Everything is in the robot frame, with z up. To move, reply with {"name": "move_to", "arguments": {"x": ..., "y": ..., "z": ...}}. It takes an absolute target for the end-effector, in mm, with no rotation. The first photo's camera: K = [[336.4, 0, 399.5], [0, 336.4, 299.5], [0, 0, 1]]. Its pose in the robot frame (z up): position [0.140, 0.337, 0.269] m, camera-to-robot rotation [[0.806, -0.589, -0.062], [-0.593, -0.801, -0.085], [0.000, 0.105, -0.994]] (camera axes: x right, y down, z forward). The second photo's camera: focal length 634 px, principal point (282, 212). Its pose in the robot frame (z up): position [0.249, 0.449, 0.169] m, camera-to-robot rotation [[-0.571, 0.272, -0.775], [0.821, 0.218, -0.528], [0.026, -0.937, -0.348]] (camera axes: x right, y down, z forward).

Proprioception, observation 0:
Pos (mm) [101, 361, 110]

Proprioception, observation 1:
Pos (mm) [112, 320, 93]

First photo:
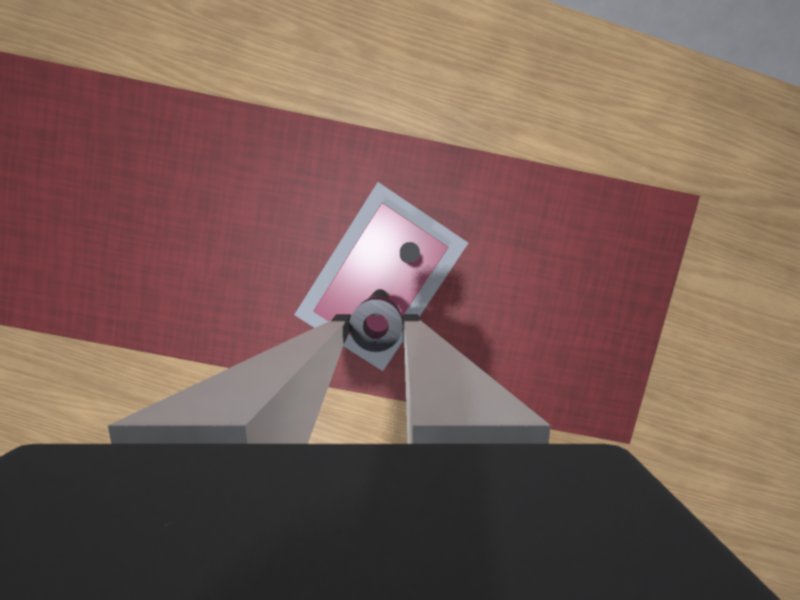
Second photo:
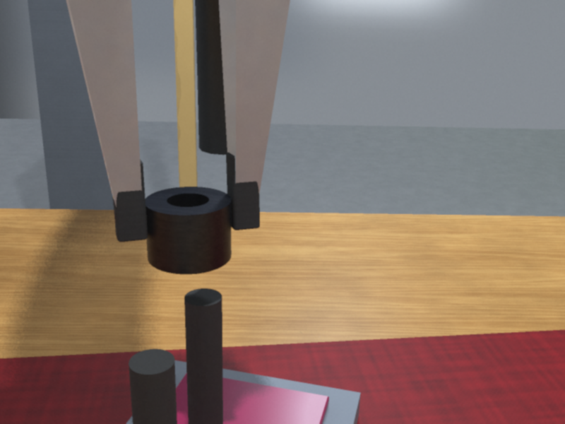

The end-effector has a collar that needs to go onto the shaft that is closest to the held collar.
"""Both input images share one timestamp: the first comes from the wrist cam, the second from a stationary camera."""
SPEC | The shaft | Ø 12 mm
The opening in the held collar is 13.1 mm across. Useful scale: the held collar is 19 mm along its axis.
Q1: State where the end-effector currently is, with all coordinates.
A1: [112, 320, 93]
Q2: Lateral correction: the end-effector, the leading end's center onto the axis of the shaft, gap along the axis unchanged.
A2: {"name": "move_to", "arguments": {"x": 114, "y": 327, "z": 93}}
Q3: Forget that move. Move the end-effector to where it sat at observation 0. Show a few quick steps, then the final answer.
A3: Now at [112, 320, 93]
Move by [-11, 41, 17]
x: 112 - 11 = 101
y: 320 + 41 = 361
z: 93 + 17 = 110
So: {"name": "move_to", "arguments": {"x": 101, "y": 361, "z": 110}}
